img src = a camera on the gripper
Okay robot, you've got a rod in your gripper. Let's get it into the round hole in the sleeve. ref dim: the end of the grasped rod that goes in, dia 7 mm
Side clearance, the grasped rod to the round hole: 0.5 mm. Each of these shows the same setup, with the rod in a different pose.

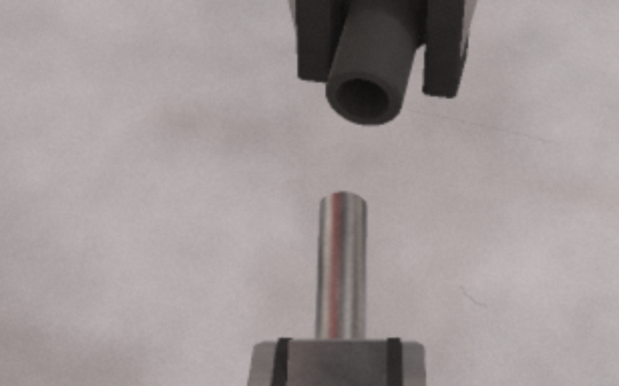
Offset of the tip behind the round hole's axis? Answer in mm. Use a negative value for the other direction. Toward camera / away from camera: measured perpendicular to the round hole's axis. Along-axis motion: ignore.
7.4
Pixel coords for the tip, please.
[343, 203]
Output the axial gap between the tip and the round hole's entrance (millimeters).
13.4

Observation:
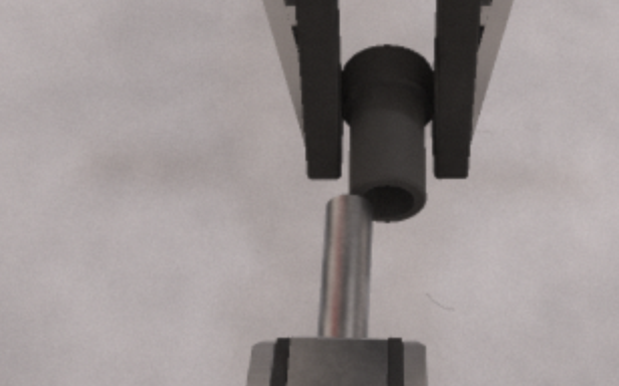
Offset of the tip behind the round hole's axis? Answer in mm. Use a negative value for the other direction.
-0.3
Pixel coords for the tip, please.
[349, 206]
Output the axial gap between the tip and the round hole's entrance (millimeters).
1.0

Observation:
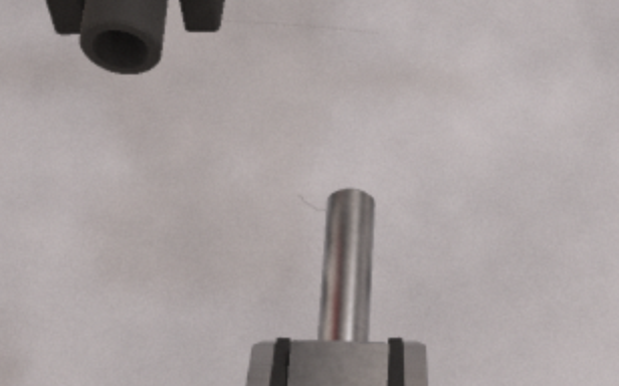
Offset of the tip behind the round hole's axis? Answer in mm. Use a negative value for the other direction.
4.7
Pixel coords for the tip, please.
[351, 199]
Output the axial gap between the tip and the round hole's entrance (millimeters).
18.2

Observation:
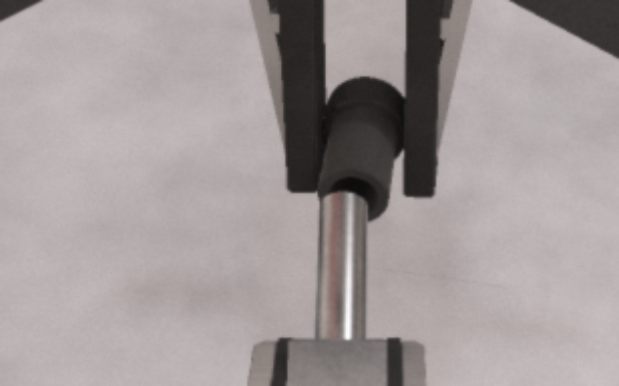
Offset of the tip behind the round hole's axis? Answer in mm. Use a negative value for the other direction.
-8.1
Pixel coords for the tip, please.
[343, 203]
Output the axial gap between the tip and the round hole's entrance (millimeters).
12.0
